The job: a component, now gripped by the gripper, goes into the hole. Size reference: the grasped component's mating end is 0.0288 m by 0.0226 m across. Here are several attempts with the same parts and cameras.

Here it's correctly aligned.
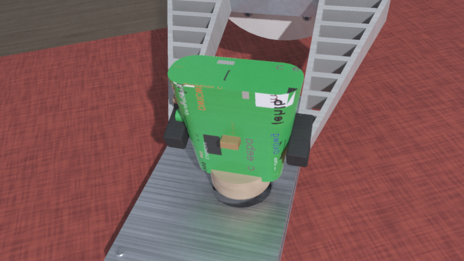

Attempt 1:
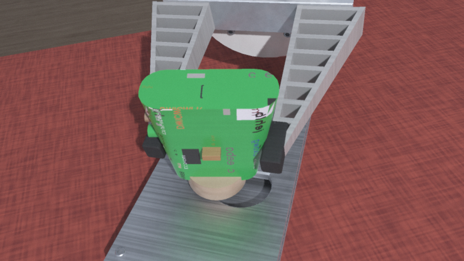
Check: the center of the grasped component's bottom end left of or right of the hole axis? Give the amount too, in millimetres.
Left, 11 mm

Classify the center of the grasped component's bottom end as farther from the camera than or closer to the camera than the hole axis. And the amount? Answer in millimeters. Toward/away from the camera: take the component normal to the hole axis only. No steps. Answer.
Farther, 4 mm

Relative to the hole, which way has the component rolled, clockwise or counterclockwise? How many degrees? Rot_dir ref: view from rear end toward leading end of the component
Counterclockwise, 13.6°

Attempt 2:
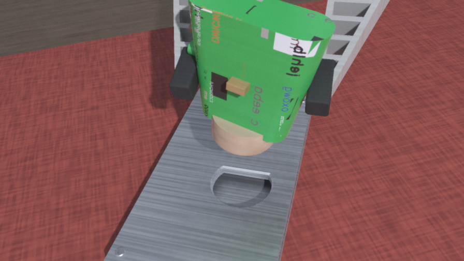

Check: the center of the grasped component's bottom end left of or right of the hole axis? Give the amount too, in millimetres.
Right, 2 mm

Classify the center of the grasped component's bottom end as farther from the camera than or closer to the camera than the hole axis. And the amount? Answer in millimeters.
Farther, 2 mm

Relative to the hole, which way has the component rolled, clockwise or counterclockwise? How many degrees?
Clockwise, 12.3°
